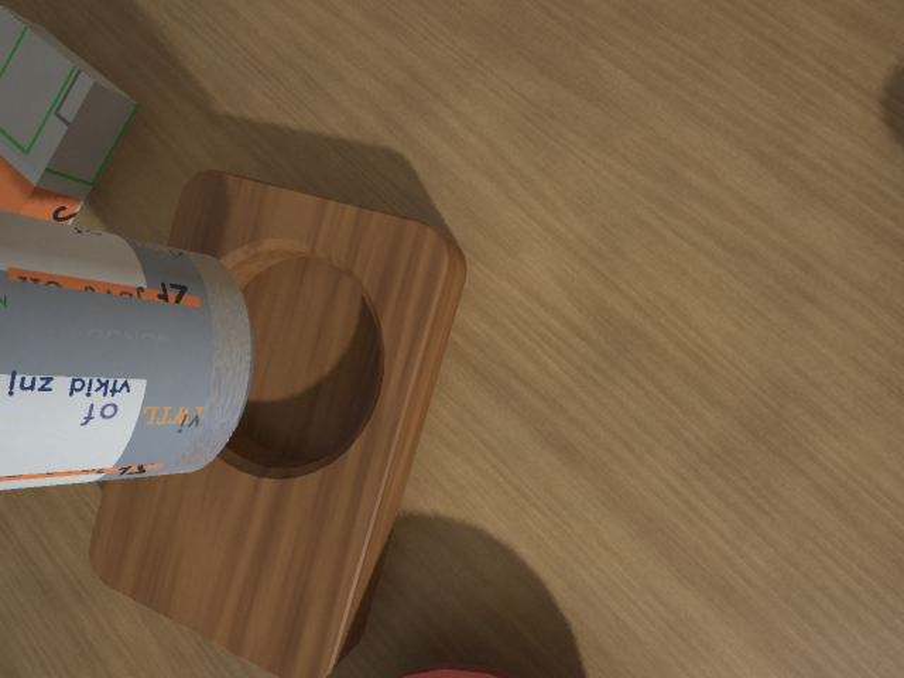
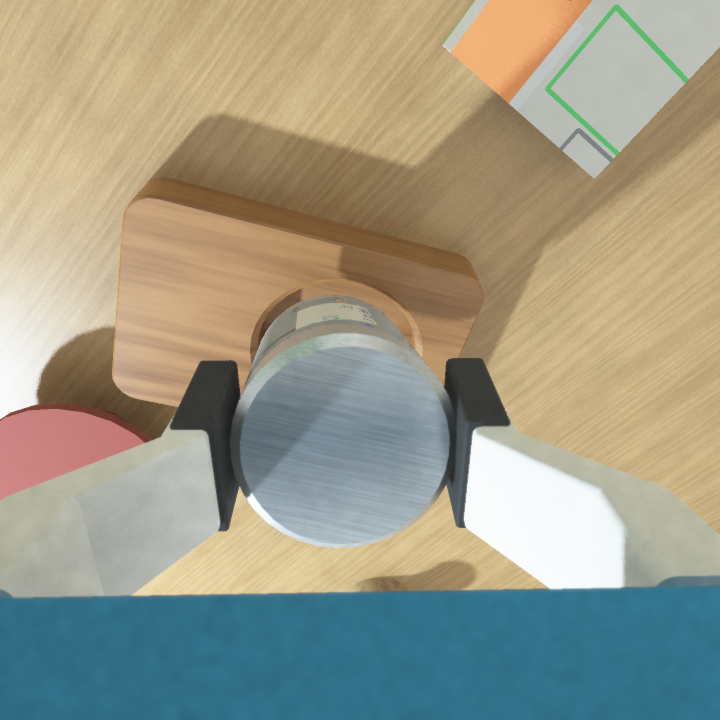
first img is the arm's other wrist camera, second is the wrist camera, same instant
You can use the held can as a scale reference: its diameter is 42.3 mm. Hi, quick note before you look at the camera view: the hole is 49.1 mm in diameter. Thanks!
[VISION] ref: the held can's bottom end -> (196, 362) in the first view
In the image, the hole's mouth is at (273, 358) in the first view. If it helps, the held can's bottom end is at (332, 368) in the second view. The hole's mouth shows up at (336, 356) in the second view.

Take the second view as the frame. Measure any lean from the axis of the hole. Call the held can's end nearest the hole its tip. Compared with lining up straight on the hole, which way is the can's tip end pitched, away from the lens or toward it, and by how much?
Away from the lens, 20.9°
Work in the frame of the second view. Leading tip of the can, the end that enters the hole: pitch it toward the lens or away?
Toward the lens
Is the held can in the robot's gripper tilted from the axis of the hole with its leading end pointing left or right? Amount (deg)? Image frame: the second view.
Left, 2.8°
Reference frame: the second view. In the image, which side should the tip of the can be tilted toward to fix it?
Right
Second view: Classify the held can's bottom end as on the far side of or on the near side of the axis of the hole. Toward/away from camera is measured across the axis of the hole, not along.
Near side
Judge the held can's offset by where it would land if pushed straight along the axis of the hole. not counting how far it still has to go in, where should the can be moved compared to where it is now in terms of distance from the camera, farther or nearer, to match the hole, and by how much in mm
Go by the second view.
farther, 6.6 mm
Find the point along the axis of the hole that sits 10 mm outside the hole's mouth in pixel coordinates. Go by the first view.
(245, 358)
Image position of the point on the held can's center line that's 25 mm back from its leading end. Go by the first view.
(51, 353)
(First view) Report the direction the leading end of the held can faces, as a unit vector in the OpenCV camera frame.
[0.61, 0.09, 0.79]
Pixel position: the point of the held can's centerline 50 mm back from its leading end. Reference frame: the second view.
(343, 430)
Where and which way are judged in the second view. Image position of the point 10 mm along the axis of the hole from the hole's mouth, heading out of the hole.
(336, 375)
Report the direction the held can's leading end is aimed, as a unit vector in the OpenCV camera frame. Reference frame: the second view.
[-0.09, -0.22, 0.97]
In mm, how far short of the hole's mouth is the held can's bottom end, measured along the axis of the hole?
16.2 mm
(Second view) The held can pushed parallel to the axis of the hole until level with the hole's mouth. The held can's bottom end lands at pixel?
(333, 338)
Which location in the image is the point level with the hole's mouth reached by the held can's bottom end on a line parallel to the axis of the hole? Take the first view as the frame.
(247, 361)
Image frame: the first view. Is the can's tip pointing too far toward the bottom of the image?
Yes
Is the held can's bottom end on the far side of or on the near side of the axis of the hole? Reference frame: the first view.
Far side
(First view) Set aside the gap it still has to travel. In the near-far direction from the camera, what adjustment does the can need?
Move it nearer the camera.
